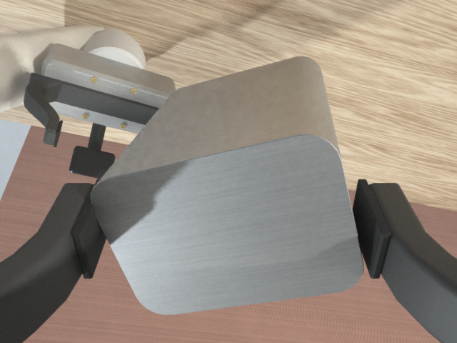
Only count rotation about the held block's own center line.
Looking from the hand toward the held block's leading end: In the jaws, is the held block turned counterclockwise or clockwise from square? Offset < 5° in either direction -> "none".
counterclockwise

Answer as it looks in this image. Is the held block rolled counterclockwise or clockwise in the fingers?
counterclockwise

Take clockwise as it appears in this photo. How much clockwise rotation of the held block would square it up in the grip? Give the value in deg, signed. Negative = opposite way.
17.0

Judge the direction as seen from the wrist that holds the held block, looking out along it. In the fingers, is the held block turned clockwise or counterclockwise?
counterclockwise
